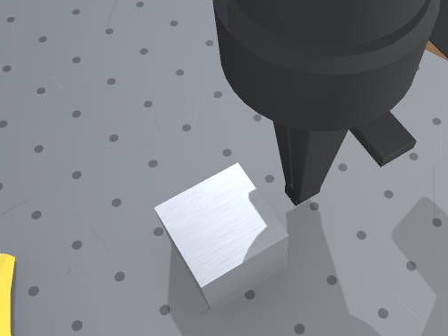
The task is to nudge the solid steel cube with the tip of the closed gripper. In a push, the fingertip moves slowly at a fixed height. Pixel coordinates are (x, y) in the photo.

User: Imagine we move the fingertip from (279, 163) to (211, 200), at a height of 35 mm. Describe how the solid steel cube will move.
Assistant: It slides, and turns counterclockwise by about 30° (seen from above).
